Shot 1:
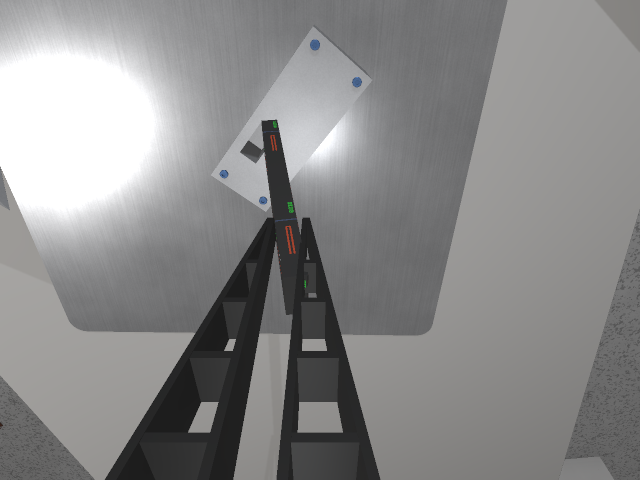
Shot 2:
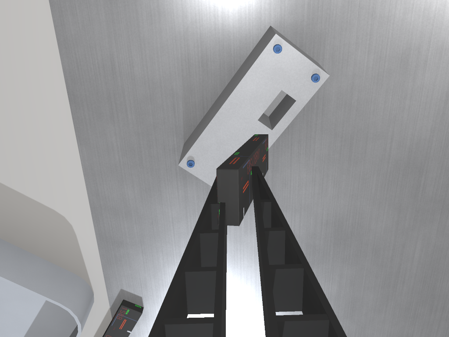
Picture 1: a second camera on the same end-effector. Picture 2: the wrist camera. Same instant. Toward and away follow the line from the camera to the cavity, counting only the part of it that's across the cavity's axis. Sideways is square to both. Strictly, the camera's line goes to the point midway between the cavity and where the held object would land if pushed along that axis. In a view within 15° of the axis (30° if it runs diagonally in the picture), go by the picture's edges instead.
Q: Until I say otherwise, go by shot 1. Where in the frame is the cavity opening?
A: (258, 142)
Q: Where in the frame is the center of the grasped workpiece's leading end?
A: (270, 138)
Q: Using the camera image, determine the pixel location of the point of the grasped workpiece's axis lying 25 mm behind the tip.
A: (275, 170)
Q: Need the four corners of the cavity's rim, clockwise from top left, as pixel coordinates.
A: (262, 120), (278, 133), (255, 163), (239, 152)
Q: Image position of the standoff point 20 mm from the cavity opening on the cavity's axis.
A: (253, 154)
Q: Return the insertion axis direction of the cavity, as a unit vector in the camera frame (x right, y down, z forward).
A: [0.00, -0.51, 0.86]
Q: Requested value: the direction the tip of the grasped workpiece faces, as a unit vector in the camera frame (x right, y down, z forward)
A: [-0.18, -0.70, 0.69]
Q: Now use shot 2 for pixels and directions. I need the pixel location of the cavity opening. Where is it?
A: (276, 110)
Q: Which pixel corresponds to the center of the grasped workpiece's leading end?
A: (261, 151)
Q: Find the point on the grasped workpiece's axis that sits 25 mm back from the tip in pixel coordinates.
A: (255, 160)
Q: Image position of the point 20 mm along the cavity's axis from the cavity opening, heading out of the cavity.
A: (280, 122)
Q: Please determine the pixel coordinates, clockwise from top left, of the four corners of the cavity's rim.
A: (281, 89), (296, 100), (272, 130), (257, 120)
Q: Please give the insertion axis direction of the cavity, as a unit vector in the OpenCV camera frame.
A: [0.01, -0.43, 0.90]
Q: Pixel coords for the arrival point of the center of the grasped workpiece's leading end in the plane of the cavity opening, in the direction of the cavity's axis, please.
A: (258, 130)
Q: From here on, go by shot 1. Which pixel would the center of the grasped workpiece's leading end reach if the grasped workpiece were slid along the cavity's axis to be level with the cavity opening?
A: (277, 121)
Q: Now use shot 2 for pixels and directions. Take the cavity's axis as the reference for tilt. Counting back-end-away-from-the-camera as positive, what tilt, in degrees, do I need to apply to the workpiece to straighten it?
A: 16 degrees
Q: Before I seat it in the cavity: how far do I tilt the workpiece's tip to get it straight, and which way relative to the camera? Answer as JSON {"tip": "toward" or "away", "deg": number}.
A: {"tip": "toward", "deg": 16}
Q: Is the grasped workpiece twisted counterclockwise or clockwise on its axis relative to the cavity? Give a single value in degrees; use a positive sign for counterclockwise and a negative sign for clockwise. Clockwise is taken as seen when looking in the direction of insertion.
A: 39
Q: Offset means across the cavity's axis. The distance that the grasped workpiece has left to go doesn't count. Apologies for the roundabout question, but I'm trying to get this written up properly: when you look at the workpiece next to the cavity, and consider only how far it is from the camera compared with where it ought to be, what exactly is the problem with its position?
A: It's too far from the camera
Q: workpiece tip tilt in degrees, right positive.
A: 7
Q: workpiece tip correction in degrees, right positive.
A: -7
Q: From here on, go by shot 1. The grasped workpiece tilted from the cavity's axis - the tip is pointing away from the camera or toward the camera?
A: toward
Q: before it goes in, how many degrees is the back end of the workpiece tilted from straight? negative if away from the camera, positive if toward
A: -8°
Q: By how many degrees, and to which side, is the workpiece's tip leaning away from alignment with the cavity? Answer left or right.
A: 16 degrees, left
